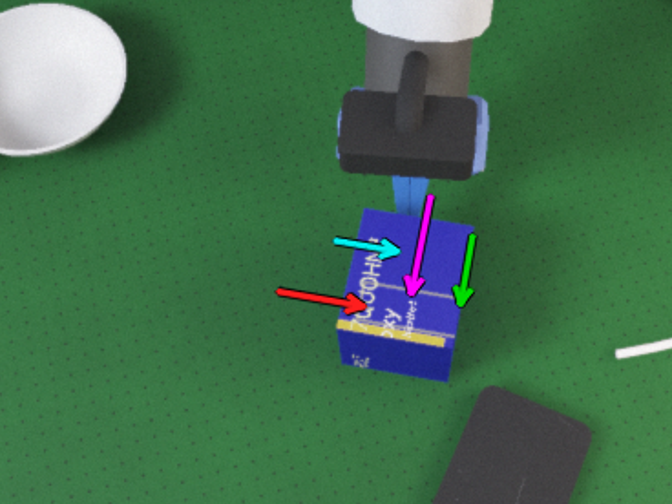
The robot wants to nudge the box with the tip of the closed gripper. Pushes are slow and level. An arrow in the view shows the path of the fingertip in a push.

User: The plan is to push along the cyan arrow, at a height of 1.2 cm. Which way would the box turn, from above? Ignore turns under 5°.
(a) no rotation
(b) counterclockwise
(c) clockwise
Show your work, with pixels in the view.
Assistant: The push goes from [336, 240] to [396, 251].
In the view, it goes mostly right.
The center of mass is at [406, 296]. Projected to the push's height, it's at [406, 308].
The push's line passes above the center of mass.
Pushing right, above the center of mass, turns it clockwise.
Answer: c
